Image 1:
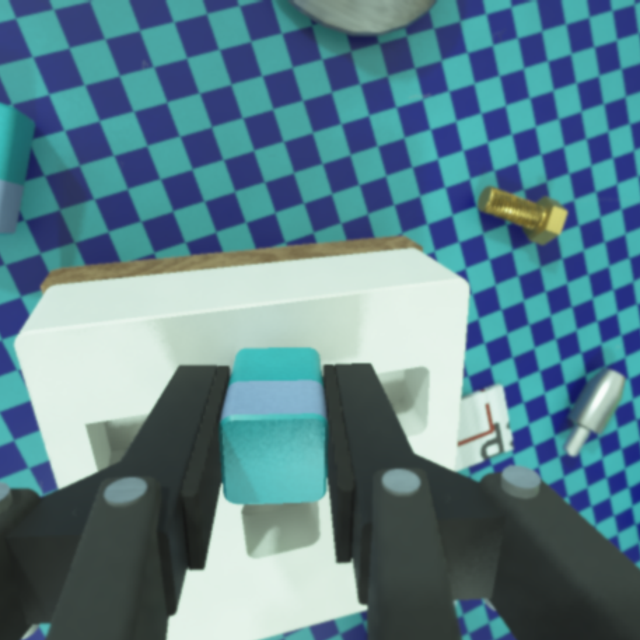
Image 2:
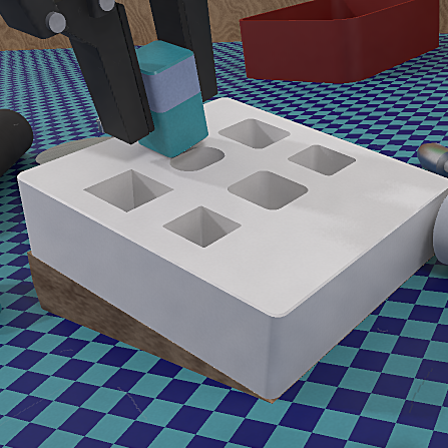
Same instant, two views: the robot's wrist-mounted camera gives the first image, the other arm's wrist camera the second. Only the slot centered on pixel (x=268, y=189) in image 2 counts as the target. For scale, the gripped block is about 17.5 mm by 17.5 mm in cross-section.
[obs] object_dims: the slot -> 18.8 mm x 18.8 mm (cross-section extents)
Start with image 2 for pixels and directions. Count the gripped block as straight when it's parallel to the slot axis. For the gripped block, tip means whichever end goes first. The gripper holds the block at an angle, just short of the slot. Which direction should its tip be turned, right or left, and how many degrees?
Left, 9 degrees
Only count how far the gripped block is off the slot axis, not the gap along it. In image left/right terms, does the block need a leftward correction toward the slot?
No
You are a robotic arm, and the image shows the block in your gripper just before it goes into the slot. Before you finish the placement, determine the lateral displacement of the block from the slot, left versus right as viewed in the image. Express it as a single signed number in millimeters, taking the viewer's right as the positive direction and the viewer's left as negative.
-29.0 mm
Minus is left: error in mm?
-29.0 mm
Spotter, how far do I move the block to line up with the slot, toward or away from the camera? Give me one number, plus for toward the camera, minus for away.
+27.9 mm
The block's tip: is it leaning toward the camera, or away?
away
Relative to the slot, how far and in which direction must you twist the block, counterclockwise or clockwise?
Twist it 3° counterclockwise.
